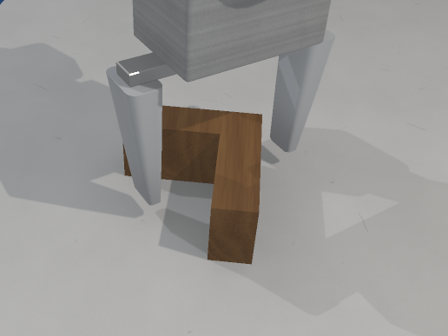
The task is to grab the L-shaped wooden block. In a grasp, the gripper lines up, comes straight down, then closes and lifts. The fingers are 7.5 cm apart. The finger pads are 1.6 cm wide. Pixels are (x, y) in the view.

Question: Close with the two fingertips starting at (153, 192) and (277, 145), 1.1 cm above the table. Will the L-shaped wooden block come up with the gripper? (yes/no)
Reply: yes
